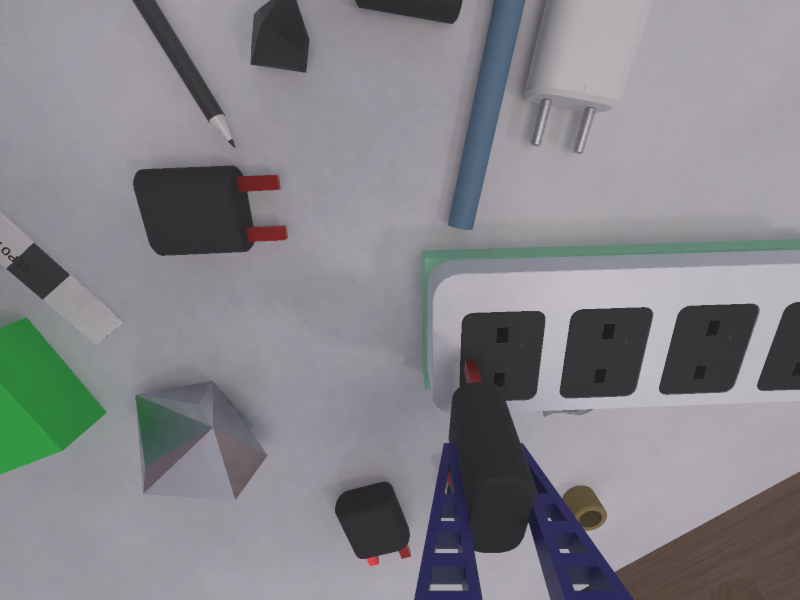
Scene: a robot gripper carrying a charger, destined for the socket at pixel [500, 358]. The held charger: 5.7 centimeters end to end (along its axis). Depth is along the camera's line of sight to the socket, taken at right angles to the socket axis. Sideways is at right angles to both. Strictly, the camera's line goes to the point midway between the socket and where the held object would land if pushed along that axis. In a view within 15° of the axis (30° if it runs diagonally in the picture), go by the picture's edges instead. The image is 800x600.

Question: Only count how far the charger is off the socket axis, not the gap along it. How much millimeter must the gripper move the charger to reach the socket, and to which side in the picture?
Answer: 18 mm to the right
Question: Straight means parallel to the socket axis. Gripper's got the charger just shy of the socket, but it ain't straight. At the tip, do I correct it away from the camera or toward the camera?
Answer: Away
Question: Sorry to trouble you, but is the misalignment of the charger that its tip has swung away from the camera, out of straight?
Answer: No
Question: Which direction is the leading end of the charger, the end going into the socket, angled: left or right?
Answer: right
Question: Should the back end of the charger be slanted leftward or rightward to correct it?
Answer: It should be slanted rightward.
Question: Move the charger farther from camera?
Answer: No
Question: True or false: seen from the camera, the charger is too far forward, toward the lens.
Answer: False
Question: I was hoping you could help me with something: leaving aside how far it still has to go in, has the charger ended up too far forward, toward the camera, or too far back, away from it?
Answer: back
